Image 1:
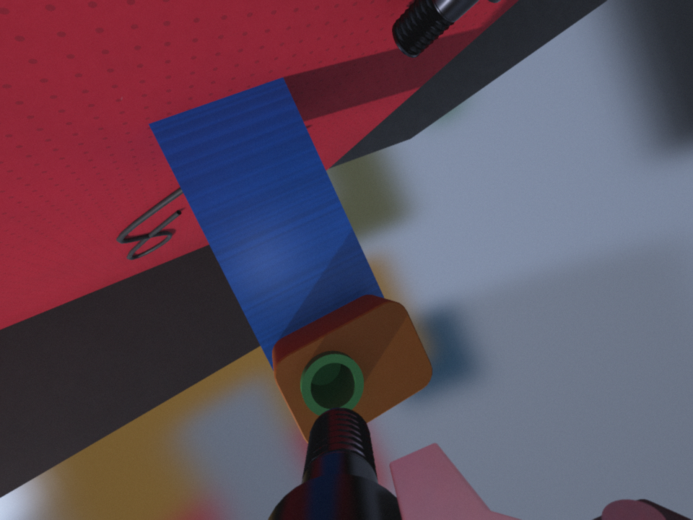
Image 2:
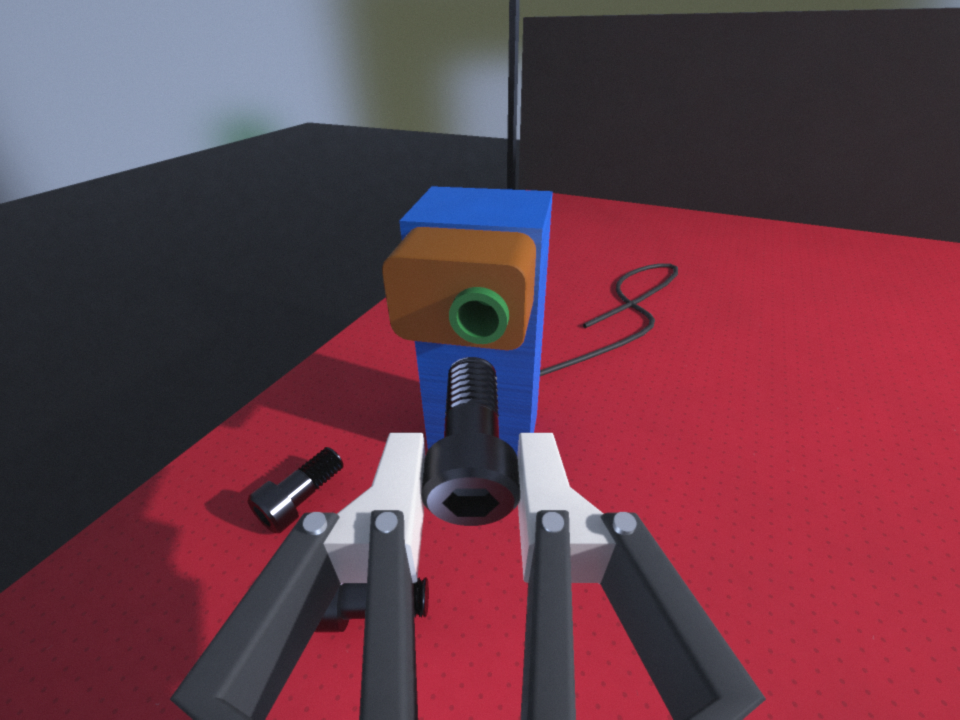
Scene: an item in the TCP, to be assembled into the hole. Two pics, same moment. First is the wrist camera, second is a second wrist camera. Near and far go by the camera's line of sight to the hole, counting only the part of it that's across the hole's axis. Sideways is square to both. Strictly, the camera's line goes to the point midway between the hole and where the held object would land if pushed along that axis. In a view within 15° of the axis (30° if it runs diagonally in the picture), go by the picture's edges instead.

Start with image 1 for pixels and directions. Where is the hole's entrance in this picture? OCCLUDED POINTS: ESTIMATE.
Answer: [333, 385]
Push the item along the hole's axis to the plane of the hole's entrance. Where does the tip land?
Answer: [320, 391]
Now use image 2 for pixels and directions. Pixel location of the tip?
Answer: [472, 374]
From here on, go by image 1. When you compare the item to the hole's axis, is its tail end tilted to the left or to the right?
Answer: left
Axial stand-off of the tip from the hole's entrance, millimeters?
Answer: 32 mm
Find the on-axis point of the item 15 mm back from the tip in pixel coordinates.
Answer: [339, 472]
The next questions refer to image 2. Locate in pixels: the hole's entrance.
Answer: [477, 319]
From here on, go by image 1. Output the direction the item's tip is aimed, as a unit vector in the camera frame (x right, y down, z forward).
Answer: [-0.01, -0.01, 1.00]
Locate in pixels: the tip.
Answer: [340, 436]
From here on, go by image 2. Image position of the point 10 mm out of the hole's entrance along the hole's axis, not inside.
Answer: [471, 333]
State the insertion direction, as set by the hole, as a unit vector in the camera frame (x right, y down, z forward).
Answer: [0.21, -0.59, 0.78]
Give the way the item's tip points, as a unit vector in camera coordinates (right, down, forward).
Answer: [0.00, -0.66, 0.75]
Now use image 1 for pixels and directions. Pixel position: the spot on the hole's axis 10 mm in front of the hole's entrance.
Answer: [339, 396]
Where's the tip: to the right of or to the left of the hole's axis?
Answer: left
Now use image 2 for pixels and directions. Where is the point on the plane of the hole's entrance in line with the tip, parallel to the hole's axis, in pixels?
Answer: [490, 322]
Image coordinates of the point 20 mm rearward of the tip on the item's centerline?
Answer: [471, 421]
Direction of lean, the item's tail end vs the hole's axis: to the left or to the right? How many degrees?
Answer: right, 13°
